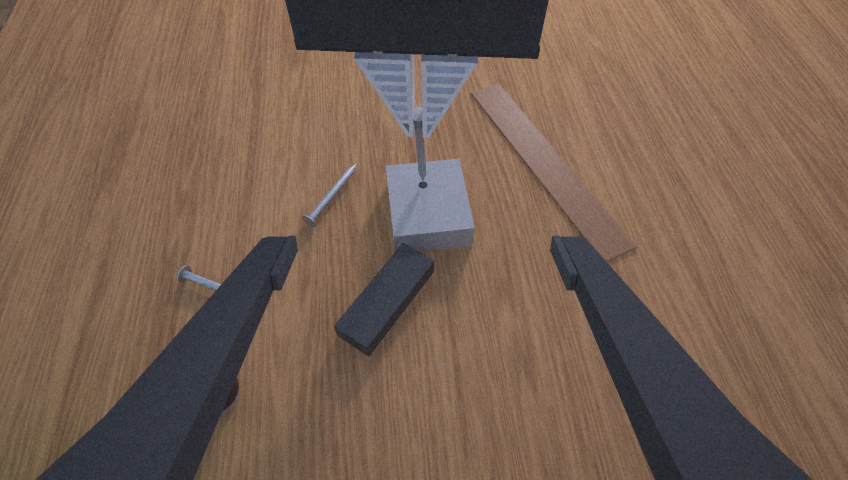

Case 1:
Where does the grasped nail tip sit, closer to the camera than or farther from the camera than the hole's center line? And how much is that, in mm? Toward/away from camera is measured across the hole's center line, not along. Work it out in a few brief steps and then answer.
Lower end at [423, 180], hole at [422, 184]
Gap along the axis ≈ 2.8 mm
Pushed straight in, it lands at [423, 183]
Its miss has a component of 1.6 px farther from the camera
Scale that way ≈ 1.2 px/mm
Offset = 1.6 / 1.2 = 1.3 mm
So: 1.3 mm farther
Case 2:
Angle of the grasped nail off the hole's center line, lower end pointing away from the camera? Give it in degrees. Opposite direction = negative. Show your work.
Lower end at [423, 180]
50 mm back along its center line: [418, 122]
If it were straight, that would be at [422, 122]
The difference has a component of 0.3 px farther from the camera
At about 1.27 px/mm, that's 0.3 / 1.27 = 0.2 mm
Its top leans asin(0.2 / 50) = 0° that way
So: 0
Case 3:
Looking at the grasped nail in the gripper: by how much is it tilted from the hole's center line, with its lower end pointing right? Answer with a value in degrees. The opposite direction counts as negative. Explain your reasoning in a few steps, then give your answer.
Lower end at [423, 180]
50 mm back along its center line: [418, 122]
If it were straight, that would be at [422, 122]
The difference has a component of 3.9 px left
At about 1.79 px/mm, that's 3.9 / 1.79 = 2.2 mm
Its top leans asin(2.2 / 50) = 3° that way, so its lower end points right
So: 3
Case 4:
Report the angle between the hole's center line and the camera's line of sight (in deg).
39
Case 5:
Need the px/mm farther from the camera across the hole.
1.2
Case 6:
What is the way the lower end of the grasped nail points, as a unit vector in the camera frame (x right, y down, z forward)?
[0.05, 0.55, 0.83]
